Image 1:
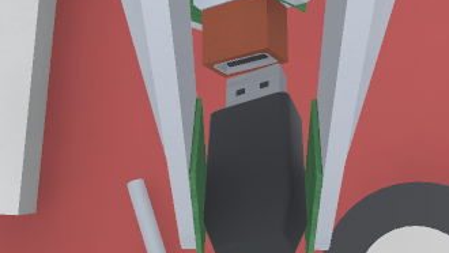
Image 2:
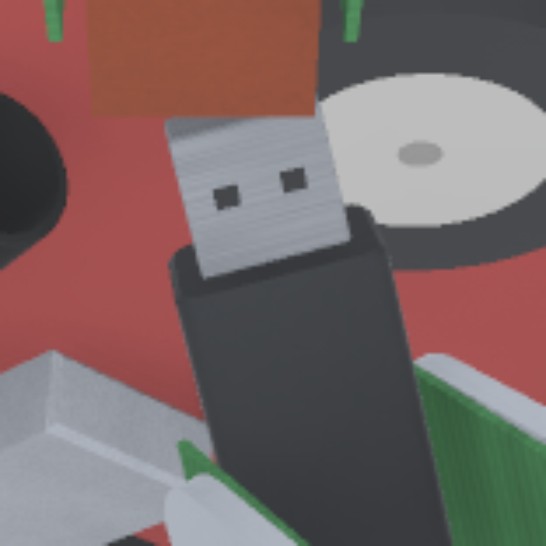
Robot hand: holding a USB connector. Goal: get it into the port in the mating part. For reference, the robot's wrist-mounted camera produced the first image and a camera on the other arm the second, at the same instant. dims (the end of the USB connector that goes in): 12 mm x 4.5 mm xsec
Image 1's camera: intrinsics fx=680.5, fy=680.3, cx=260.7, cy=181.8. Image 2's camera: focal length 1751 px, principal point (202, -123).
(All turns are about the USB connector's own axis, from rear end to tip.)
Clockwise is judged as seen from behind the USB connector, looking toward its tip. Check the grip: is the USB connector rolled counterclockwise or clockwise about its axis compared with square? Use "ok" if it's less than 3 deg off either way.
Counterclockwise
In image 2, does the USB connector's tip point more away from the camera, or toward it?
Toward
